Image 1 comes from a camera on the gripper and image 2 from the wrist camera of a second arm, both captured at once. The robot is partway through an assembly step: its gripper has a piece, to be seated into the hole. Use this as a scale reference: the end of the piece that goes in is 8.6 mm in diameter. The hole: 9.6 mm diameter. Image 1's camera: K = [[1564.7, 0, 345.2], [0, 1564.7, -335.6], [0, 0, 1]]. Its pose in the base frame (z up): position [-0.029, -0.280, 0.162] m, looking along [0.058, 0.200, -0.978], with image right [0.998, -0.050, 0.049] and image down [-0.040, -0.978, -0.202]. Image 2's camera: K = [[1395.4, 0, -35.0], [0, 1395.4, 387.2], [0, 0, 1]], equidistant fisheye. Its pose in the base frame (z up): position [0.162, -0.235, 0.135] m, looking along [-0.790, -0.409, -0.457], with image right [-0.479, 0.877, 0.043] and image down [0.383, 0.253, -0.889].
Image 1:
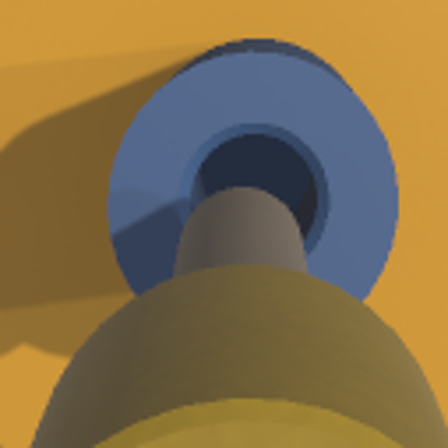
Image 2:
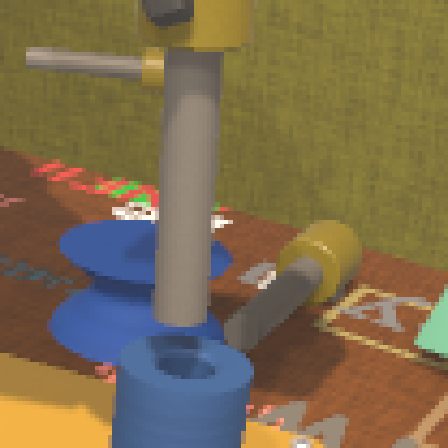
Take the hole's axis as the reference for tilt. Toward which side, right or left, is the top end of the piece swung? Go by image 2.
left

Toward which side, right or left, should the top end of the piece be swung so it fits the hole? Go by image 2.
right

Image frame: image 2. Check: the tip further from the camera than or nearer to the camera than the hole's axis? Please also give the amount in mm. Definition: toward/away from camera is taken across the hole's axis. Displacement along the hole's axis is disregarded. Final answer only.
Further, 1.6 mm

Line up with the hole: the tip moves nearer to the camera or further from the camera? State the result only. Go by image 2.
Nearer

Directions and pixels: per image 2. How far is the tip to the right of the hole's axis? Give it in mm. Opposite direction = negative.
-2.0

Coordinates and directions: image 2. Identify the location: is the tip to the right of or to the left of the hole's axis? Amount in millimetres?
Left, 2.0 mm

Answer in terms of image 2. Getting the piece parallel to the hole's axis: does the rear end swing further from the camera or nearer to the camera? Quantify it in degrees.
0 degrees
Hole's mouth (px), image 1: (253, 201)
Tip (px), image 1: (240, 251)
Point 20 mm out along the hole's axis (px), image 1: (251, 244)
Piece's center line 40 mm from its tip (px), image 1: (241, 443)
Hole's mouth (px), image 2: (186, 363)
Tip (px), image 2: (179, 315)
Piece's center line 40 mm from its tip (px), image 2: (193, 69)
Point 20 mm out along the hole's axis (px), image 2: (200, 246)
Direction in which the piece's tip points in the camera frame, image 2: [0.01, 0.89, 0.45]
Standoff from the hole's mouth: 7.3 mm
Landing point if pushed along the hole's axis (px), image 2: (174, 357)
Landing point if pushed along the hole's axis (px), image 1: (242, 235)

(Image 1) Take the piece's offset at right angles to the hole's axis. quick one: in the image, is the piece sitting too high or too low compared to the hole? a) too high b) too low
b

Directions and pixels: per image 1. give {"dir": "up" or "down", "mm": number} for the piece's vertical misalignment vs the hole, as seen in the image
{"dir": "down", "mm": 2.4}
